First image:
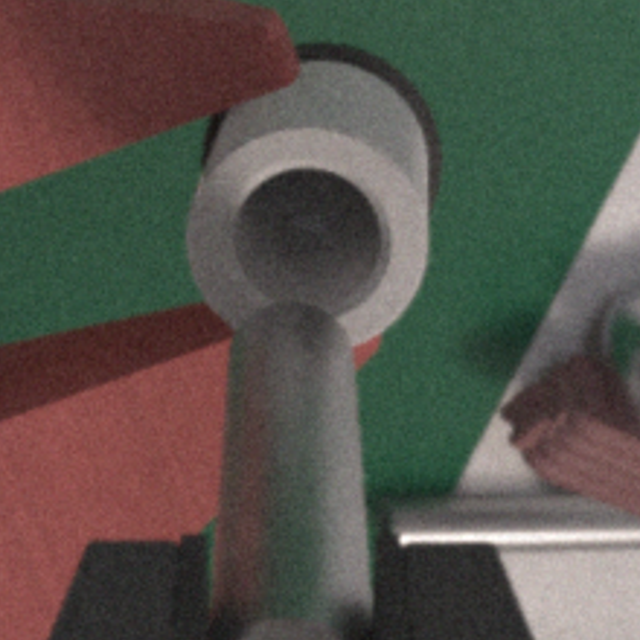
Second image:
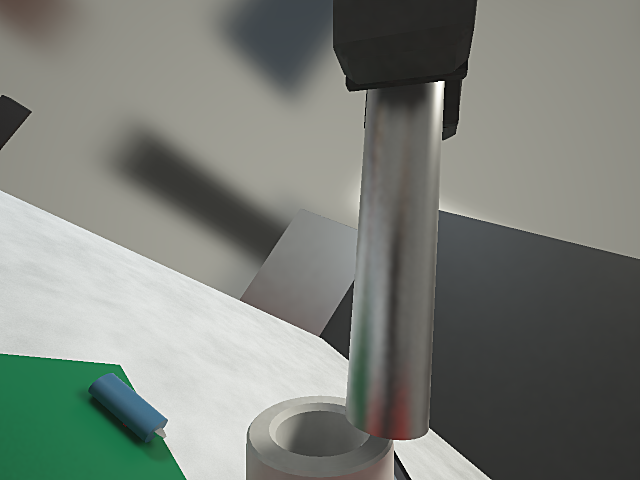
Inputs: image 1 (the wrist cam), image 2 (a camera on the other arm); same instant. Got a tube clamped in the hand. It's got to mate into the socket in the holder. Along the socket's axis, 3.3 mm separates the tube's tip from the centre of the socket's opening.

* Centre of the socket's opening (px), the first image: [306, 242]
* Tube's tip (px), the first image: [290, 359]
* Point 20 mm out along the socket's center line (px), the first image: [293, 313]
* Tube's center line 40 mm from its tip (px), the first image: [290, 579]
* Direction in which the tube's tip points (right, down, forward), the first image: [0.00, -0.36, 0.93]
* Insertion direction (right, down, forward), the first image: [0.06, -0.30, 0.95]
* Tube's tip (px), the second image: [385, 418]
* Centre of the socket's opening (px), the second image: [319, 425]
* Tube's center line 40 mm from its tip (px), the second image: [401, 146]
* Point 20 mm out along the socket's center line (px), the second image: [319, 295]
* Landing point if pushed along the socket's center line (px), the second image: [386, 442]
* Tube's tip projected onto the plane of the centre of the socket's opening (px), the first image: [293, 347]

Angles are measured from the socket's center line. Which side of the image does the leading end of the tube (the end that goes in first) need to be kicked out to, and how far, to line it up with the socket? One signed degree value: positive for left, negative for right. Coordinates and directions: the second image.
-4.4°

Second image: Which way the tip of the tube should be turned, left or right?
It should be turned to the right.

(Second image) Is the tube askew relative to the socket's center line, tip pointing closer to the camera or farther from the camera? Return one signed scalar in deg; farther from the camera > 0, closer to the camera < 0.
-2.6

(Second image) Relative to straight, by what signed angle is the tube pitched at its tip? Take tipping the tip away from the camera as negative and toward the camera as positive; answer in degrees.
+2.6°

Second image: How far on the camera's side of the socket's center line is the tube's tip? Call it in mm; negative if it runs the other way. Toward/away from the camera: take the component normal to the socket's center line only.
3.6

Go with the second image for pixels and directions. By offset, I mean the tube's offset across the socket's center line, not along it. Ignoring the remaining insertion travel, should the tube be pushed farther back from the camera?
Yes.
